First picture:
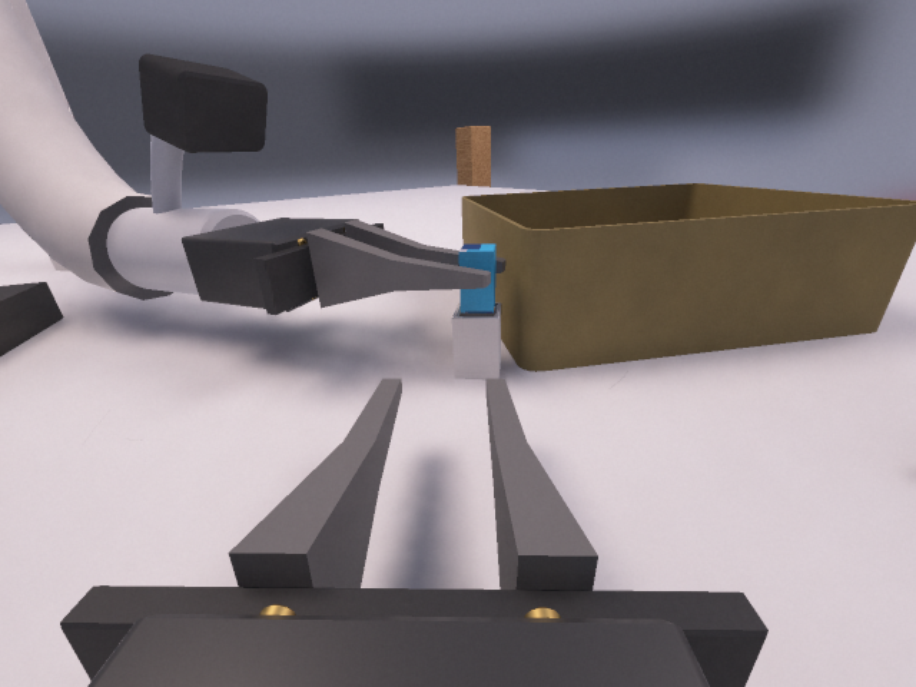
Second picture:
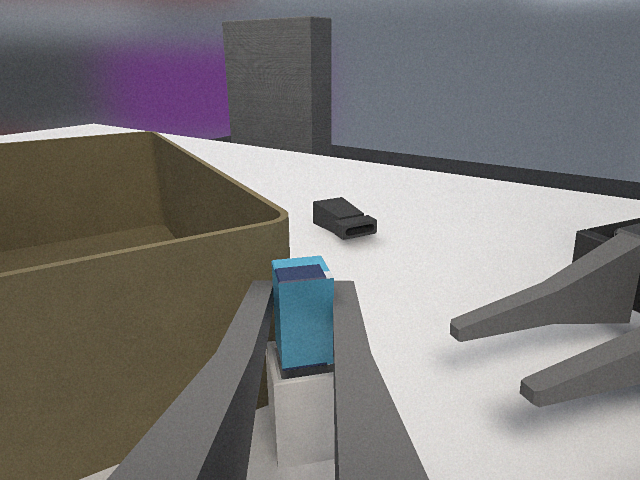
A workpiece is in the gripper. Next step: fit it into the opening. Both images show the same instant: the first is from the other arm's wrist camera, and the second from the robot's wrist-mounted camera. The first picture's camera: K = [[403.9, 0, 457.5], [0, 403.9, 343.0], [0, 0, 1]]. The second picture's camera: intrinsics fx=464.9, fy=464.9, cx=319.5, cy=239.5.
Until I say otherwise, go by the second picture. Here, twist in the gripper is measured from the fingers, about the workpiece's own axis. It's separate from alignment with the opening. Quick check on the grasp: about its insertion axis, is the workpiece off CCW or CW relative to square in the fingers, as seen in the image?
CCW
